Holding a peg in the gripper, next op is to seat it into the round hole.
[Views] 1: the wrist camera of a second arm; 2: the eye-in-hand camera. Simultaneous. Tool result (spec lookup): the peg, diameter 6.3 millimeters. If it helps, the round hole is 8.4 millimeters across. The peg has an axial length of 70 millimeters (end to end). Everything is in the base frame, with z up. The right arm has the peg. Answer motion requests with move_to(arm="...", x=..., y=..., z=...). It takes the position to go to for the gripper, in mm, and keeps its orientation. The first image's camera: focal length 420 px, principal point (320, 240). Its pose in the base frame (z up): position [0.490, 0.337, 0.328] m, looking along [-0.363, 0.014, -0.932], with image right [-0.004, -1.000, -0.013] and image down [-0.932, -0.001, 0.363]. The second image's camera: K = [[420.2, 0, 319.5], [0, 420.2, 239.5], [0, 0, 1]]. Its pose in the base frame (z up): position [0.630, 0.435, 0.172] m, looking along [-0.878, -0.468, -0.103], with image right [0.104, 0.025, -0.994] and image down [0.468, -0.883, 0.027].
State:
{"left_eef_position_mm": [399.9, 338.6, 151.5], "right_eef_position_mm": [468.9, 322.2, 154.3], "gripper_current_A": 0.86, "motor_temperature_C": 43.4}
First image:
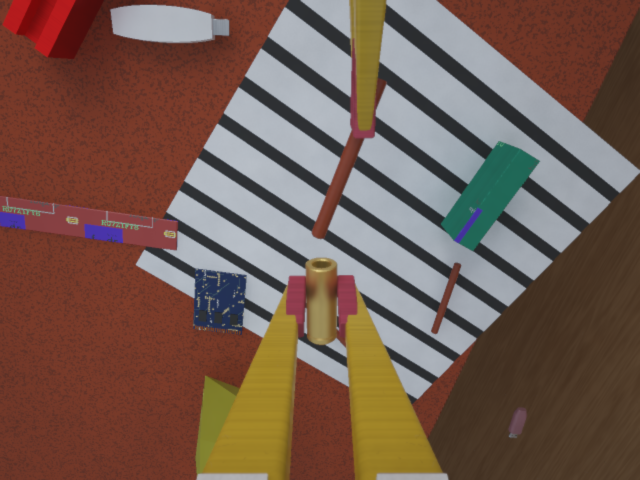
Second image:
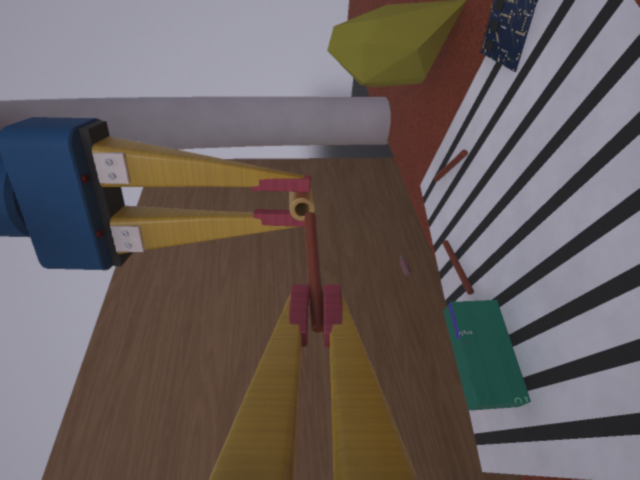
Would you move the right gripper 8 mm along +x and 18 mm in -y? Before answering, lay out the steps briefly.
Now at [468.9, 322.2, 154.3]
Move by [8.0, -18.0, 0.0]
x: 468.9 + 8.0 = 476.9
y: 322.2 - 18.0 = 304.2
z: 154.3 + 0.0 = 154.3
Final answer: move_to(arm="right", x=476.9, y=304.2, z=154.3)
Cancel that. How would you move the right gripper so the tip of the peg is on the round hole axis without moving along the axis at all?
move_to(arm="right", x=468.8, y=320.4, z=157.9)
